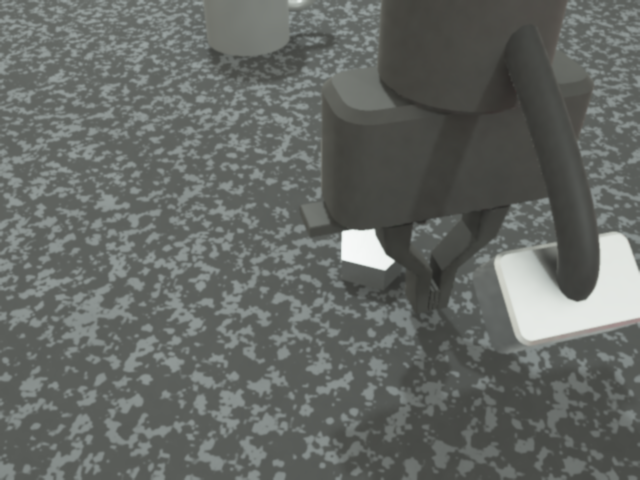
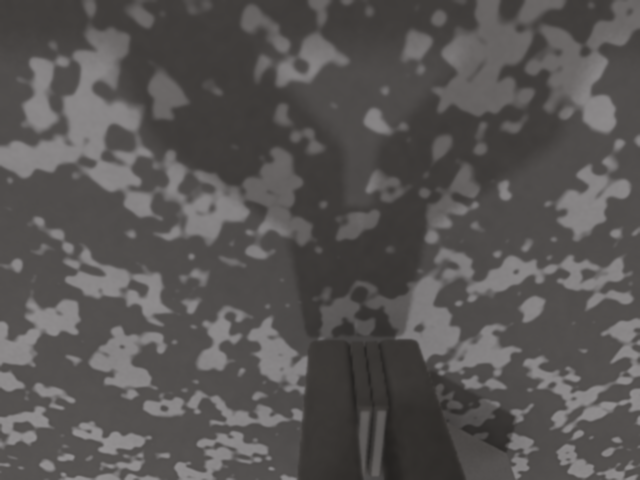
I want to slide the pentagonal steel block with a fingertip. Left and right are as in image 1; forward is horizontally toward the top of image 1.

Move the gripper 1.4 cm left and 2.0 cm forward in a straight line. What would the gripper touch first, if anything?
The pentagonal steel block
